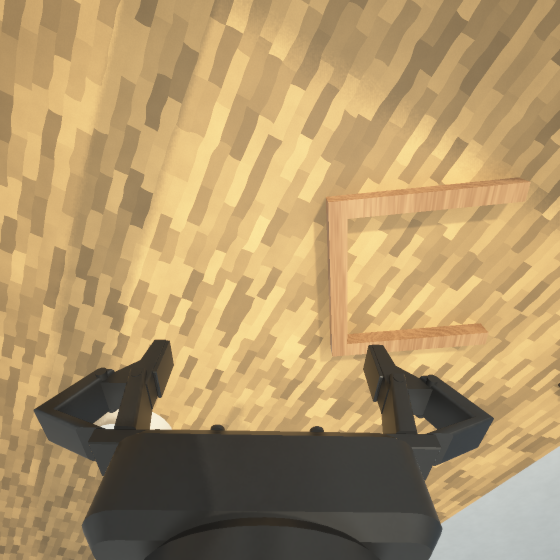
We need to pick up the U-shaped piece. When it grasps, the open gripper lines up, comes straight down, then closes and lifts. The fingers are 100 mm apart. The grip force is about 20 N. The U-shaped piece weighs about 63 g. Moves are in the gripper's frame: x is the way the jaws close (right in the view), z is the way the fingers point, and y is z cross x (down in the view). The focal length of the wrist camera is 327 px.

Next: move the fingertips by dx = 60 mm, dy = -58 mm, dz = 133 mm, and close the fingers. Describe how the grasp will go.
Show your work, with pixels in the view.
Open fingertips: (287, 181) and (413, 185)
Their height above the table: 10 mm
Way in: a finger hits the U-shaped piece at (414, 197).
Answer: A finger hits the U-shaped piece on the way in.
